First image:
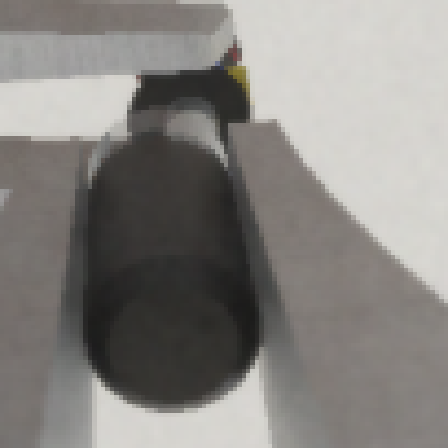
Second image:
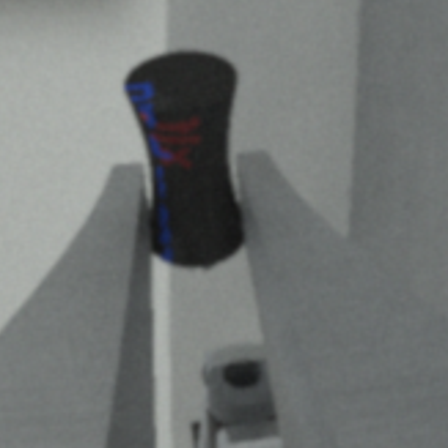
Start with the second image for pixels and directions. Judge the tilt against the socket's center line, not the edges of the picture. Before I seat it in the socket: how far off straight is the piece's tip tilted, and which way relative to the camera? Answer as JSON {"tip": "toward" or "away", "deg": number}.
{"tip": "toward", "deg": 1.7}

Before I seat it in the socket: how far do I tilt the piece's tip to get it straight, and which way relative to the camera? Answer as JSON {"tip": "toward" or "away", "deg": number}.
{"tip": "away", "deg": 1.7}

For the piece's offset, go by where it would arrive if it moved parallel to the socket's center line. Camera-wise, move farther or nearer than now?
Nearer

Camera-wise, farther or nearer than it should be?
Farther

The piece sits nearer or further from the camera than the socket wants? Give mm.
Further, 4 mm.

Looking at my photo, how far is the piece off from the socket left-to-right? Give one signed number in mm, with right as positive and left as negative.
-5 mm

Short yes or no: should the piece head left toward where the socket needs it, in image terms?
No

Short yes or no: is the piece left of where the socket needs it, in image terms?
Yes
